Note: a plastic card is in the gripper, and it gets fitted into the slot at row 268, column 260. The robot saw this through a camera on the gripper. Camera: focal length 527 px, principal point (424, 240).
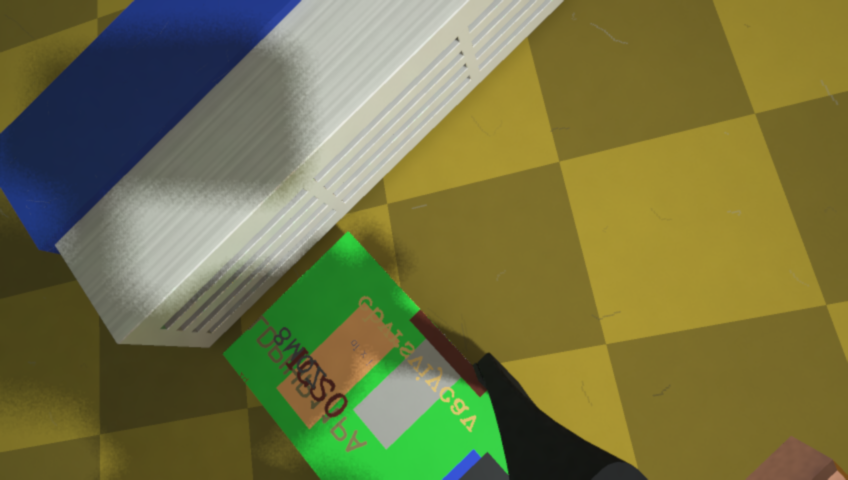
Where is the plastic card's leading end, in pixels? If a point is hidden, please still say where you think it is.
(285, 292)
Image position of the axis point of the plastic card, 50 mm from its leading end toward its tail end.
(393, 419)
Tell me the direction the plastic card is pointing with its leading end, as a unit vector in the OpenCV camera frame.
[-0.68, -0.70, 0.23]
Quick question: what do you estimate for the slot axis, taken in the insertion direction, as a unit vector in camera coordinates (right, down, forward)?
[-0.66, -0.68, 0.32]
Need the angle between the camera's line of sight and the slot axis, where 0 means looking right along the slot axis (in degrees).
62°
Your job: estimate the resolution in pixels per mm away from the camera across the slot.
1.5
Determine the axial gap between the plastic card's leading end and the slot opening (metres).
0.0098 m
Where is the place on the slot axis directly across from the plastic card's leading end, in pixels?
(278, 291)
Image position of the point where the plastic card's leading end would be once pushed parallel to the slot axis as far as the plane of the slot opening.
(267, 270)
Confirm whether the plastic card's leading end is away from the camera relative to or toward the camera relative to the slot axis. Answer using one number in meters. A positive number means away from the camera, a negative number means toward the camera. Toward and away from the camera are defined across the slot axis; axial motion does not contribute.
0.0039
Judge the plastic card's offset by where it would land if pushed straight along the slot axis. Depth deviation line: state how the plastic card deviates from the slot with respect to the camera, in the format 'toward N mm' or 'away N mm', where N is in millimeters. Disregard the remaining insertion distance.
away 3.9 mm
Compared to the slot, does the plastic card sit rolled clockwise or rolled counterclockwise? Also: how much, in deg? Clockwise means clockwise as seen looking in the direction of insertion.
0°
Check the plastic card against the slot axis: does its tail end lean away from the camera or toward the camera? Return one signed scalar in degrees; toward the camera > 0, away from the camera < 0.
-5
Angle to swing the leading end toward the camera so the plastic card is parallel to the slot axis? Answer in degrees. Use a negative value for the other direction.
-5
